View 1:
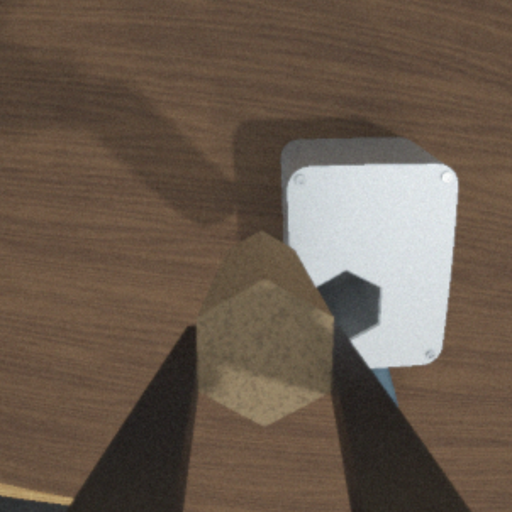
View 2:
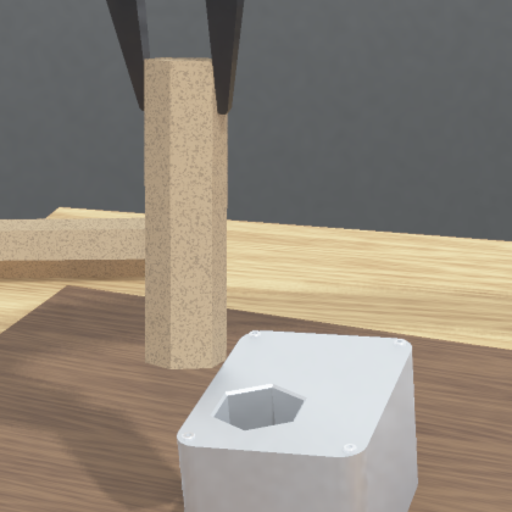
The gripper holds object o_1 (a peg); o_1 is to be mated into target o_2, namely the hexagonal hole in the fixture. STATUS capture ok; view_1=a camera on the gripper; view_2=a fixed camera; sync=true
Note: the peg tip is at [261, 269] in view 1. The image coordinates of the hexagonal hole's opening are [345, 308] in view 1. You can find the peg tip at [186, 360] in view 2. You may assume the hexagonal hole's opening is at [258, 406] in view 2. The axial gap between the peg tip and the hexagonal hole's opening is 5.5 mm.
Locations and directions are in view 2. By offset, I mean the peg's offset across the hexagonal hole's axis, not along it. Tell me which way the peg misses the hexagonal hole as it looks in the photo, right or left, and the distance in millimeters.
Left, 26.7 millimeters

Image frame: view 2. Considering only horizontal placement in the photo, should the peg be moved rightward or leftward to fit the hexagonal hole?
It should be moved rightward.

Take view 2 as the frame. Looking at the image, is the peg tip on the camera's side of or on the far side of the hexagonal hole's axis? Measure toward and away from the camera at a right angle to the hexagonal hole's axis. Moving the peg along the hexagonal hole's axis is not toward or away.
Far side

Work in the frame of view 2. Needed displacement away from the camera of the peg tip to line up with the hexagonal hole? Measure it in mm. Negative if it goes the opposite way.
-34.4

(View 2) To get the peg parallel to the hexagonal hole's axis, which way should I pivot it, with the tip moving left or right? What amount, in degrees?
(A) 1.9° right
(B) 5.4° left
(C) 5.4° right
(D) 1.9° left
C

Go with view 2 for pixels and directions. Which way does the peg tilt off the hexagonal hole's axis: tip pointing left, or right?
Left

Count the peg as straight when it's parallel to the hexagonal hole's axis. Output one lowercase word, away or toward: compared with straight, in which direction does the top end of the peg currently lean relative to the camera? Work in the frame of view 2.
away
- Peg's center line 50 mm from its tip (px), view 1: [262, 291]
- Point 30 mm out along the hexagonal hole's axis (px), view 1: [355, 342]
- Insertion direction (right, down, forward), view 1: [0.00, -0.40, 0.91]
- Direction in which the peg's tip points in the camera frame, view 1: [0.00, -0.16, 0.99]
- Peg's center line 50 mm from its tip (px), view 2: [186, 237]
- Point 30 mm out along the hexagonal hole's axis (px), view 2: [252, 336]
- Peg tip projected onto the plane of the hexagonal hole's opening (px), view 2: [187, 373]
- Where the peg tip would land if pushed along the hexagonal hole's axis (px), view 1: [261, 263]
